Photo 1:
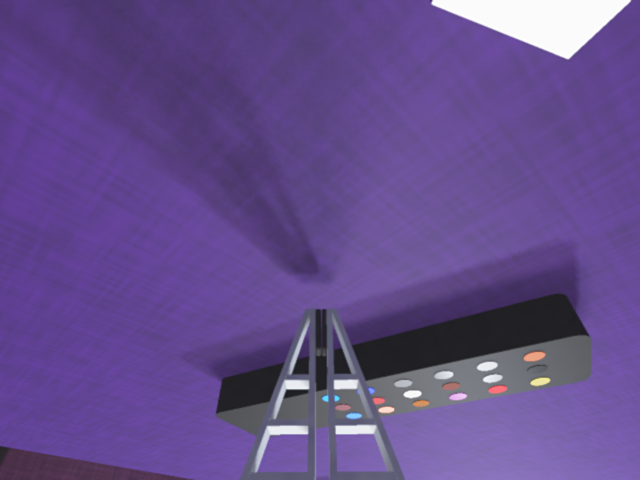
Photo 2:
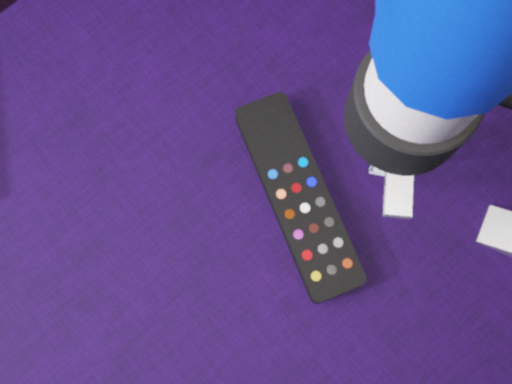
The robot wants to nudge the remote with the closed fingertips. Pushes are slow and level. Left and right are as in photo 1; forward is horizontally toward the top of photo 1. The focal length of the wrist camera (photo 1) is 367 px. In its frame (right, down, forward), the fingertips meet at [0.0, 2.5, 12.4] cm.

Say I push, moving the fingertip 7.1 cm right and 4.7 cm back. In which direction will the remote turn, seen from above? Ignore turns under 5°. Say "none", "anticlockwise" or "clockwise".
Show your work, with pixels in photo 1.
The push goes from [321, 312] to [485, 372].
In photo 1, it goes mostly right.
The center of mass is at [382, 379].
The push's line passes above the center of mass.
Pushing right, above the center of mass, turns it clockwise.
Answer: clockwise
